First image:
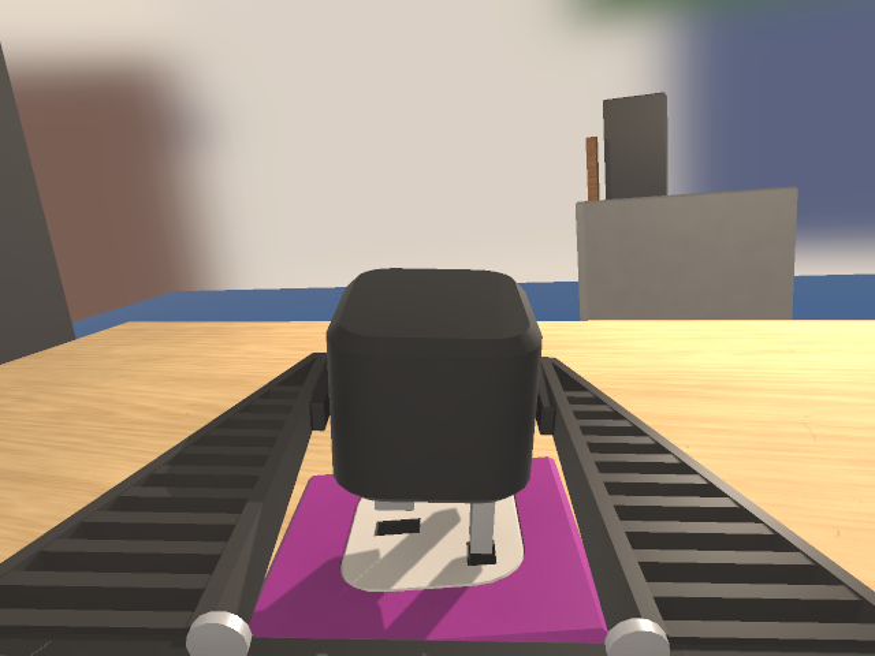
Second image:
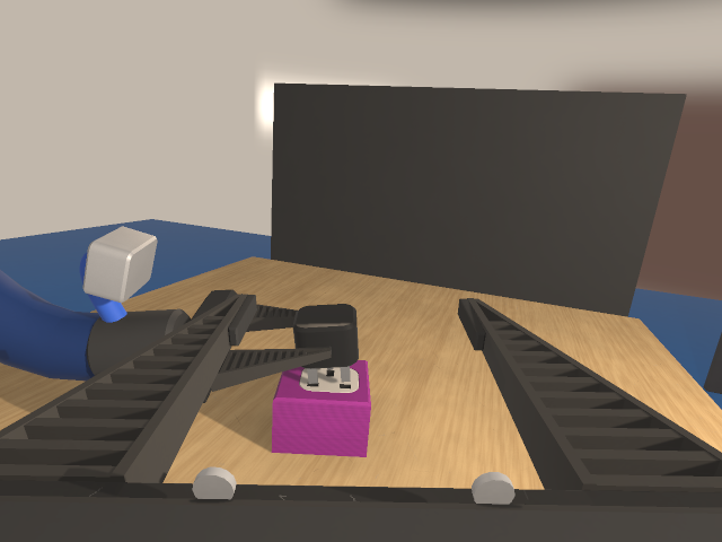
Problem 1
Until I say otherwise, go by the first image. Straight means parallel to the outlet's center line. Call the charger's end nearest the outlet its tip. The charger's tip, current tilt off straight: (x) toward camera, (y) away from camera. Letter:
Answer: y
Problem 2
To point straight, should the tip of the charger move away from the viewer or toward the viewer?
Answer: toward
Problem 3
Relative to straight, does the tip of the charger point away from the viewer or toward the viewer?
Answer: away
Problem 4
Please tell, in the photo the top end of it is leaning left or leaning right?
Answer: right
